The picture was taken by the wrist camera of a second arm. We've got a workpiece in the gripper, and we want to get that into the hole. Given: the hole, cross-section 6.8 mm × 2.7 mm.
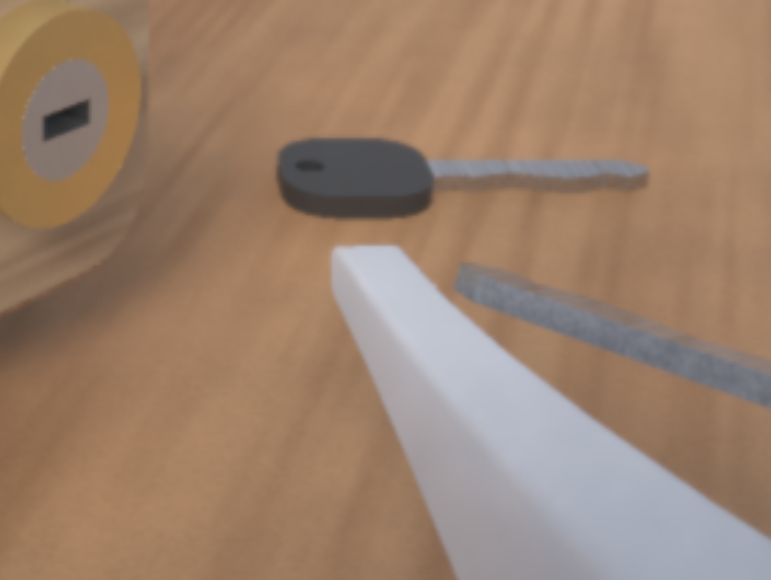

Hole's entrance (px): (66, 120)
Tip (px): (462, 275)
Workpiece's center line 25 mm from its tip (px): (761, 379)
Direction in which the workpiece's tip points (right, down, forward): [-0.71, -0.27, 0.64]
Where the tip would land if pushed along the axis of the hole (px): (79, 140)
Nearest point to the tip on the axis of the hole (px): (453, 254)
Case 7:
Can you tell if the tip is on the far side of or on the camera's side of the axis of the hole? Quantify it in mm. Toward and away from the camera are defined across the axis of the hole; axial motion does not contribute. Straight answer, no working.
Far side, 3.0 mm
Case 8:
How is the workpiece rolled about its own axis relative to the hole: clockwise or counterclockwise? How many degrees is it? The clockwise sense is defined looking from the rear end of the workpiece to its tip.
Clockwise, 18°
